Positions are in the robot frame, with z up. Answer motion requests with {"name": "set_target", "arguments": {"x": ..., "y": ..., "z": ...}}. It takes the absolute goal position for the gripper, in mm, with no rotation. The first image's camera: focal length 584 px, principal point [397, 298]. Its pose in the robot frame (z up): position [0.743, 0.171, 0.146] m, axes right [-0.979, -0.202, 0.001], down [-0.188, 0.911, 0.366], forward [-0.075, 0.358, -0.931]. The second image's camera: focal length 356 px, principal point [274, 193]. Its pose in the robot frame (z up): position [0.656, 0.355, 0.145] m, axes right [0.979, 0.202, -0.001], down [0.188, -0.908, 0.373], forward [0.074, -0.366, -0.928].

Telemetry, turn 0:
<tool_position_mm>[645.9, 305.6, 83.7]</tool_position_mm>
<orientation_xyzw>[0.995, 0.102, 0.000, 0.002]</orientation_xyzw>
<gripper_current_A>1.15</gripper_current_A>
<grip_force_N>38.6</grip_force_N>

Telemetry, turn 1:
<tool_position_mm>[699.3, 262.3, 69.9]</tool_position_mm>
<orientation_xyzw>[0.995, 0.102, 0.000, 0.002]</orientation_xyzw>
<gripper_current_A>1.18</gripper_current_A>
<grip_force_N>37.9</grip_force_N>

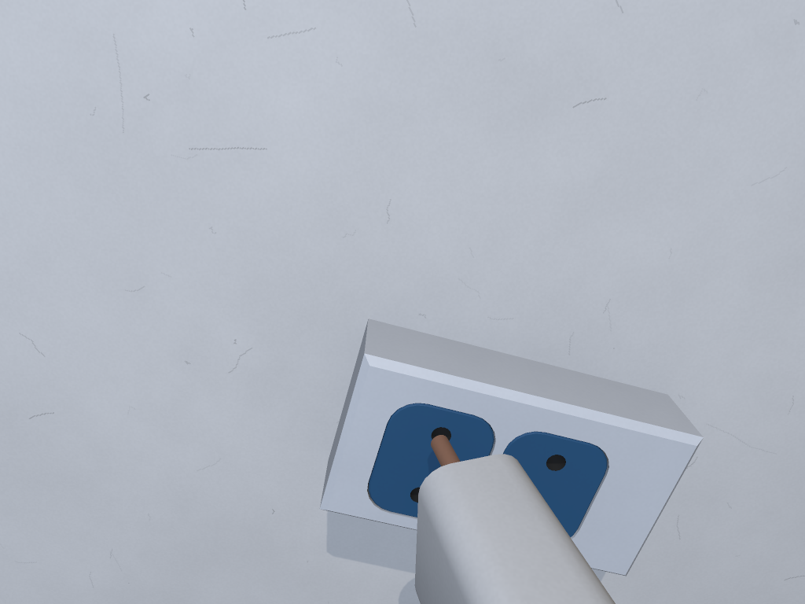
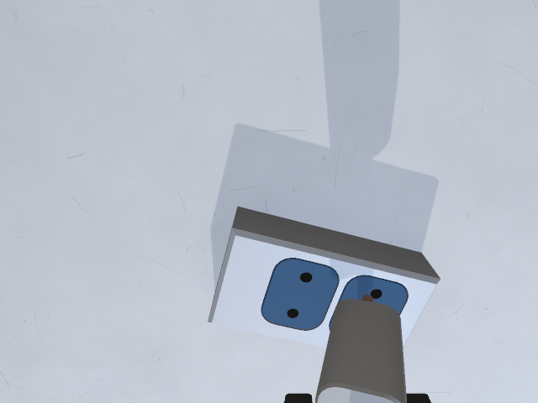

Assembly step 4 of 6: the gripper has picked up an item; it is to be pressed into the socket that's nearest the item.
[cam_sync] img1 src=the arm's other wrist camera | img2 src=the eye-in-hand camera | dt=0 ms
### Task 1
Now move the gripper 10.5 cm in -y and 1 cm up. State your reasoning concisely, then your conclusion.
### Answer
Now at [699.3, 262.3, 69.9]
Move by [0.0, -105.0, 10.0]
x: 699.3 + 0.0 = 699.3
y: 262.3 - 105.0 = 157.3
z: 69.9 + 10.0 = 79.9
So: {"name": "set_target", "arguments": {"x": 699.3, "y": 157.3, "z": 79.9}}
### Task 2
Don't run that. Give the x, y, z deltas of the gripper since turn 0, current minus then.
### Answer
[53.4, -43.3, -13.8]
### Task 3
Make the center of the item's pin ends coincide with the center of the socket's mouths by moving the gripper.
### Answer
{"name": "set_target", "arguments": {"x": 700.5, "y": 263.5, "z": 66.8}}
